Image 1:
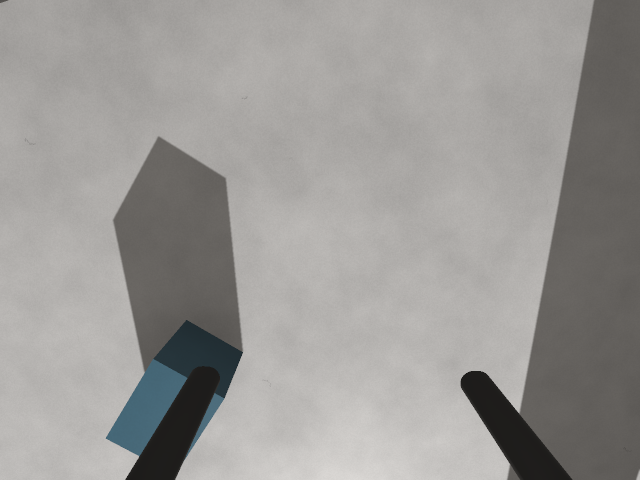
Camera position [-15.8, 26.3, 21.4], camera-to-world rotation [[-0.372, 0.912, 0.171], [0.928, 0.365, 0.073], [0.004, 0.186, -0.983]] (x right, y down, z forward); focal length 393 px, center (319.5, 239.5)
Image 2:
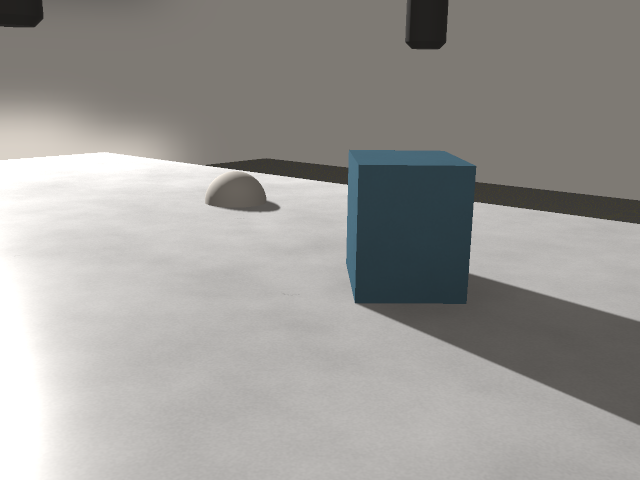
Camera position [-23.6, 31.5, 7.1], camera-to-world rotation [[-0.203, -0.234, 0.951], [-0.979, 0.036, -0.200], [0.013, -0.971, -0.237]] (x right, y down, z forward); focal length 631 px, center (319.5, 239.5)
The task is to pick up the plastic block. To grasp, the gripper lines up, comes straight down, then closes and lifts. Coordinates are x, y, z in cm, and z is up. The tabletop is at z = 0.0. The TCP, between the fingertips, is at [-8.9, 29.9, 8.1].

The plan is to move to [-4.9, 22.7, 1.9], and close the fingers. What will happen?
A finger catches its edge, and pushes it aside.

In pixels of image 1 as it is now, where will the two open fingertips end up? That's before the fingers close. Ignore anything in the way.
[95, 332] and [262, 335]

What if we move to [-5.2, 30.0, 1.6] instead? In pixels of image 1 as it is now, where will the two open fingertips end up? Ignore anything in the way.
[228, 371] and [389, 374]

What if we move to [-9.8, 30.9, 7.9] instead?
[254, 362] and [491, 366]

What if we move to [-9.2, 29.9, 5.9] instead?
[235, 343] and [443, 347]

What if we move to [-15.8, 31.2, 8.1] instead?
[323, 217] and [579, 222]

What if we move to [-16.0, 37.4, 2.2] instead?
[437, 243] and [613, 246]

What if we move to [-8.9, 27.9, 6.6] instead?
[182, 340] and [401, 344]
